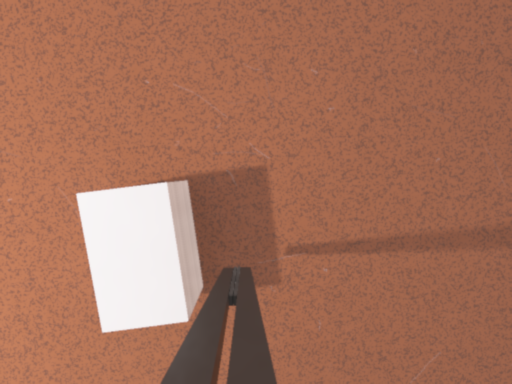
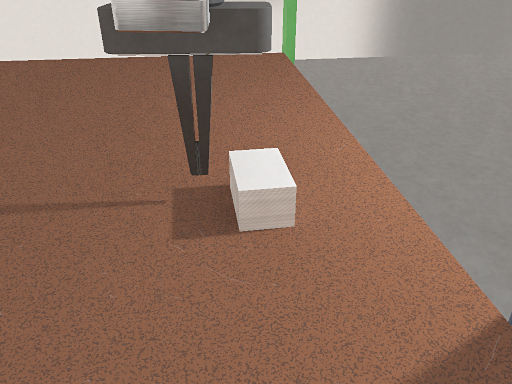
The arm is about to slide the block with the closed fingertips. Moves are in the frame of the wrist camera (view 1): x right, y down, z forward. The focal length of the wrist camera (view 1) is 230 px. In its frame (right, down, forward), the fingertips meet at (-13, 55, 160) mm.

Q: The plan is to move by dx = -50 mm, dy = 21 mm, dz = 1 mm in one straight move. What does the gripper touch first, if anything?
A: The block

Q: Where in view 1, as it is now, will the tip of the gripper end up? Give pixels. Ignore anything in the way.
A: (165, 300)

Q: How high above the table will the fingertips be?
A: 32 mm

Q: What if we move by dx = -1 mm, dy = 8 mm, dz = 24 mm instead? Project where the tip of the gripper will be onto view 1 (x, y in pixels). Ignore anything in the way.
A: (238, 270)

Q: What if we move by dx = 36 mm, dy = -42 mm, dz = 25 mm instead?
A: (285, 207)
